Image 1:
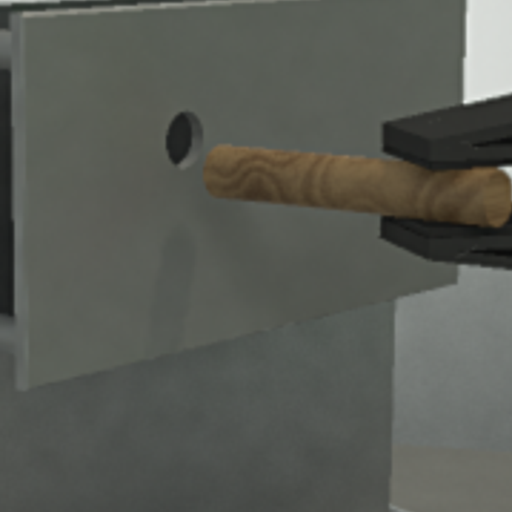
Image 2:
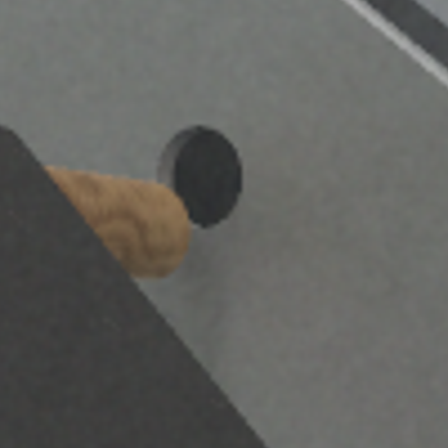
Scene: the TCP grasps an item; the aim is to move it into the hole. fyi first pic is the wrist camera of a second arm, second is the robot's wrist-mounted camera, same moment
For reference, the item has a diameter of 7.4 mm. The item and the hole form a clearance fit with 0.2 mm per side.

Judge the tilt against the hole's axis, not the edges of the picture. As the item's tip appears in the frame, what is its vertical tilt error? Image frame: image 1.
Tip tilted down
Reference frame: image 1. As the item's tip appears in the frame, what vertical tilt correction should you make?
Tip tilted up
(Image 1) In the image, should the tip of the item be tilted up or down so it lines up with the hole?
up
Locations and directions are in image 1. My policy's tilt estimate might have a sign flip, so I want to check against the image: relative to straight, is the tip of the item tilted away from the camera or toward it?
The tip is tilted toward the camera.
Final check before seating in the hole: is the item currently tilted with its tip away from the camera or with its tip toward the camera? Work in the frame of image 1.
It is tilted with its tip 2° toward the camera.
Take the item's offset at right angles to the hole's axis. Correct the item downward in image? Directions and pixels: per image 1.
No
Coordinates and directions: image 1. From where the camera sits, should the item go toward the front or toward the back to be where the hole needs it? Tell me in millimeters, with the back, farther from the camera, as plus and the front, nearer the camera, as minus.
-2.7 mm
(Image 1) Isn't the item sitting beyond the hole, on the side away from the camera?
Yes
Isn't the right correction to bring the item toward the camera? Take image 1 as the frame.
Yes
